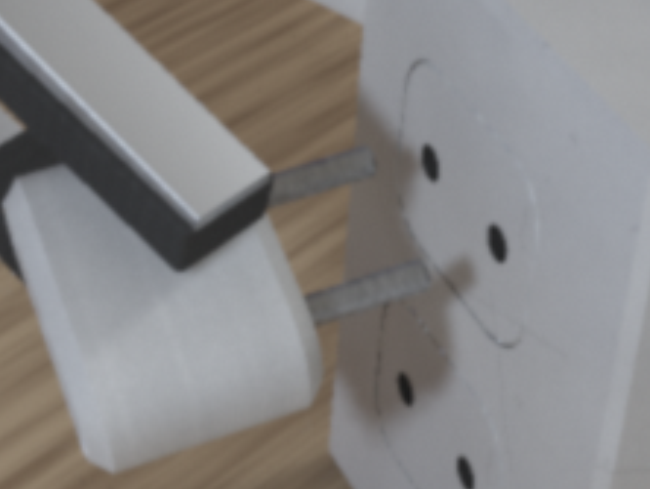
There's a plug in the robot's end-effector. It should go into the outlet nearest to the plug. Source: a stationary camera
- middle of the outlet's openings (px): [462, 202]
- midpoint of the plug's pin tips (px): [398, 215]
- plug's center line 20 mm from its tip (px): [254, 261]
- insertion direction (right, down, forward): [0.90, -0.19, 0.40]

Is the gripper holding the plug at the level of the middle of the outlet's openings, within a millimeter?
no
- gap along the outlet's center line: 9.6 mm
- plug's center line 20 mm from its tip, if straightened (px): [258, 248]

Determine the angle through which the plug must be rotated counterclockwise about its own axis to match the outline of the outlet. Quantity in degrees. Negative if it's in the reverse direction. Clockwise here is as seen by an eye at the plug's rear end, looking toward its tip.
17

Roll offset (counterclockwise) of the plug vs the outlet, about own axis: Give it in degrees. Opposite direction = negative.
-17

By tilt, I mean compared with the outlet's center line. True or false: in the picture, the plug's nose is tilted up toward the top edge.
True

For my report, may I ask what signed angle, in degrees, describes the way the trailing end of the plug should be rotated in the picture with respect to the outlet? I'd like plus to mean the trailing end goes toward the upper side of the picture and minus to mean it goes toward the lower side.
+4°

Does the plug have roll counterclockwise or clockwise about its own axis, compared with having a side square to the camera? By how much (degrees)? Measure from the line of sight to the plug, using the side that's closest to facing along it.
31 degrees counterclockwise

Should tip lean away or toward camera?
away

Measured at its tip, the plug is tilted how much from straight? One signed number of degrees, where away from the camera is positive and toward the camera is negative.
-10°
